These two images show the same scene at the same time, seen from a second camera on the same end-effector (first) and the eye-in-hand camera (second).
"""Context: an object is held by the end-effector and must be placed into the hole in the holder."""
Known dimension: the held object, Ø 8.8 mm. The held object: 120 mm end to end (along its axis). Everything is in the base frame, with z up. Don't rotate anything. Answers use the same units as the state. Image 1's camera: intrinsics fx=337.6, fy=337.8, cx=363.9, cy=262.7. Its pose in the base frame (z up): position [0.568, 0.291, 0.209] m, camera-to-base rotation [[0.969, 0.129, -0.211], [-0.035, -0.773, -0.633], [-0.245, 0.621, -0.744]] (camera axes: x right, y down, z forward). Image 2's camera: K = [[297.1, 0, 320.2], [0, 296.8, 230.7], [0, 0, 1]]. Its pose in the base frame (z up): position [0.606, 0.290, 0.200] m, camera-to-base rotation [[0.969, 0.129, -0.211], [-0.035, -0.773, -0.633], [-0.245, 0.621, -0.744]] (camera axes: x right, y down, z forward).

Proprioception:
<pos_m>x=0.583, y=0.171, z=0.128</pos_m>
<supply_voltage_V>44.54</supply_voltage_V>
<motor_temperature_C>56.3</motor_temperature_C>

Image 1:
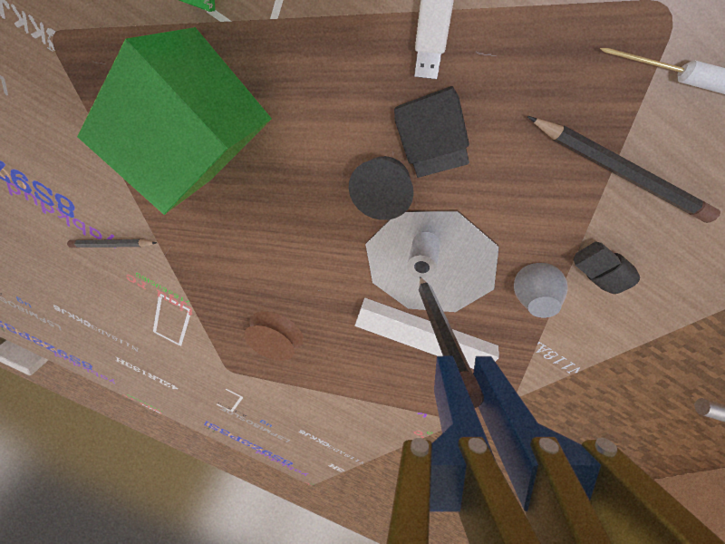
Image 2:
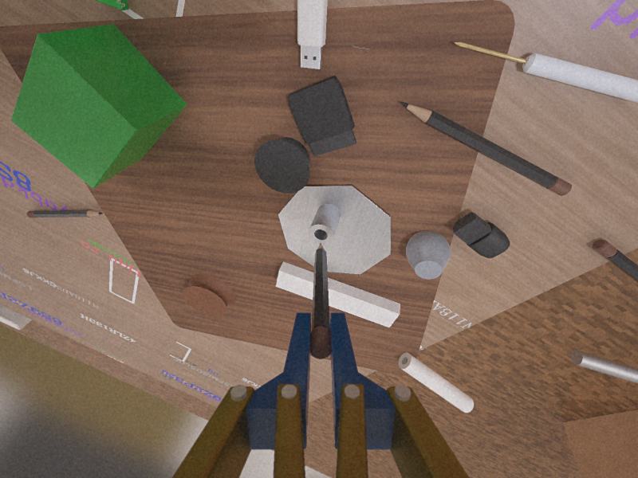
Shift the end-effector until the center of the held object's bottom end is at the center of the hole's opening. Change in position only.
x=0.000, y=0.009, z=0.000
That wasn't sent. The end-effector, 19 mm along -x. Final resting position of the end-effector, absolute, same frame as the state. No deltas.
x=0.564, y=0.171, z=0.128
